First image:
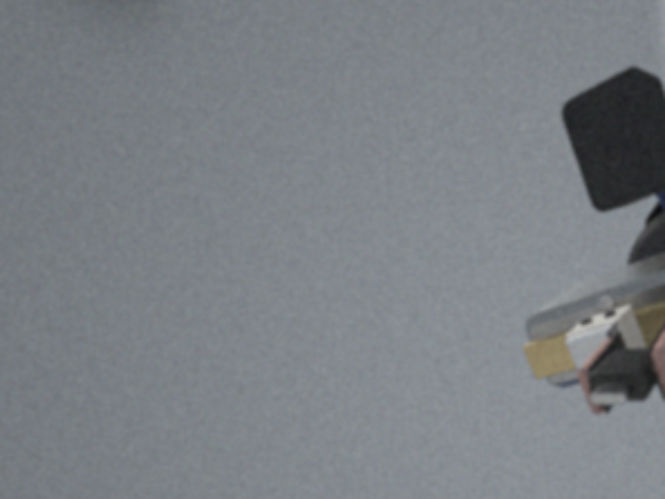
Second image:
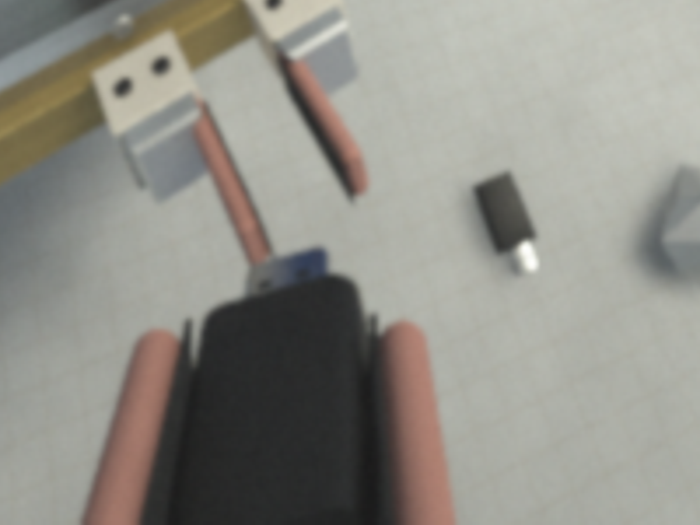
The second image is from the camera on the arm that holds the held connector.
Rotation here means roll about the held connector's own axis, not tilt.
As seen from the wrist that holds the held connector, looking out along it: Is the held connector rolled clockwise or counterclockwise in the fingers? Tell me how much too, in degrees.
counterclockwise, 14°
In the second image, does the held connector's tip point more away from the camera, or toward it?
away
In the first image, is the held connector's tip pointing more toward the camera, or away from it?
toward
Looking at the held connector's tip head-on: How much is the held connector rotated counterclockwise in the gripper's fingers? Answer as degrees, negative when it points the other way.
-14
